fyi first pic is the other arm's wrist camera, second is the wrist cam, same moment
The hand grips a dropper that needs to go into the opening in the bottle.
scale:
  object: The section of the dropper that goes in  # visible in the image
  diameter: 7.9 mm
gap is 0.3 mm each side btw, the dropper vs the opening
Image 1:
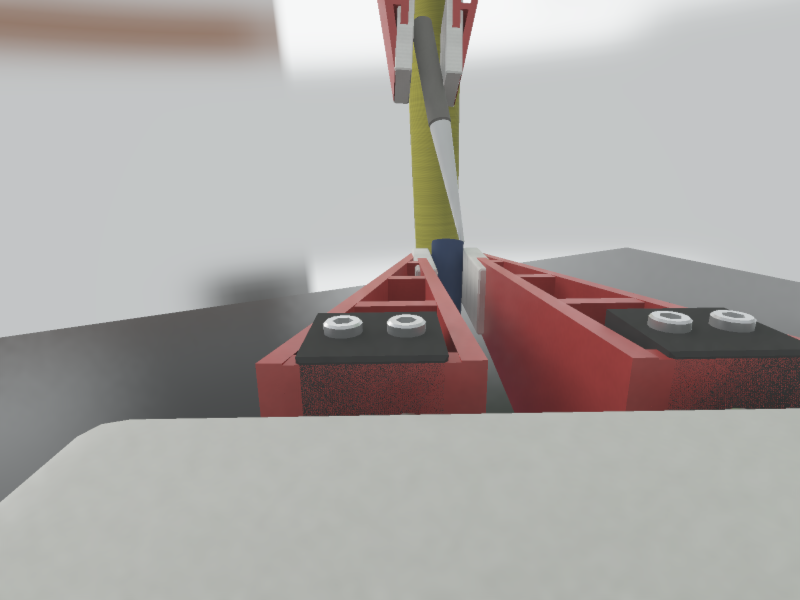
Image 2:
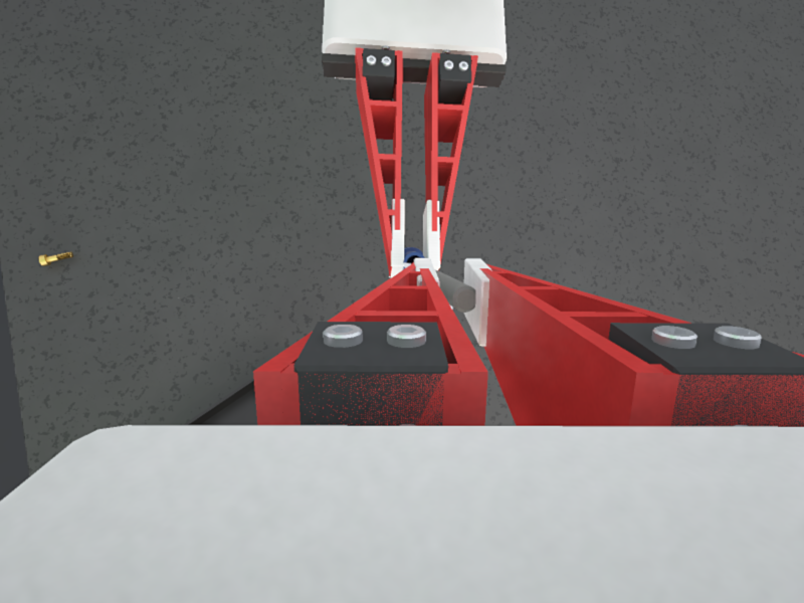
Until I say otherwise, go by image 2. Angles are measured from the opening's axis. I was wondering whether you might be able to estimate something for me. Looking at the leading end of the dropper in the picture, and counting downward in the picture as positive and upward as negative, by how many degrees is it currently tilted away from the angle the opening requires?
-4.9°
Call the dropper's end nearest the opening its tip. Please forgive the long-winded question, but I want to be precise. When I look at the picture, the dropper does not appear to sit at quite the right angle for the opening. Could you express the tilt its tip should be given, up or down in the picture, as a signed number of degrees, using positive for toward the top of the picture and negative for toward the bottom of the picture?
-4.9°
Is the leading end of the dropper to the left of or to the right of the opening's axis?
Left
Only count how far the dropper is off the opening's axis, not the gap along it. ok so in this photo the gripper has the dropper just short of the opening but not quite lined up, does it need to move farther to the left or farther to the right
farther to the right
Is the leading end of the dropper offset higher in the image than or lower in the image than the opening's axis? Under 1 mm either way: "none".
none
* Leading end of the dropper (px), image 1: (462, 242)
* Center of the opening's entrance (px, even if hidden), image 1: (447, 242)
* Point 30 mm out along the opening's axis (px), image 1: (451, 160)
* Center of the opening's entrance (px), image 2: (414, 263)
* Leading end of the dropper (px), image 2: (404, 264)
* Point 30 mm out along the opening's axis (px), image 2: (417, 266)
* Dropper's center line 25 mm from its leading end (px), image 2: (416, 271)
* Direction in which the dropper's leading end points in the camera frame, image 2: [-0.21, -0.20, 0.96]
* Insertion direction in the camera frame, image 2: [-0.01, -0.12, 0.99]
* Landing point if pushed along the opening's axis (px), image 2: (404, 264)
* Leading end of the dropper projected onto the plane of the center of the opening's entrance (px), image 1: (462, 243)
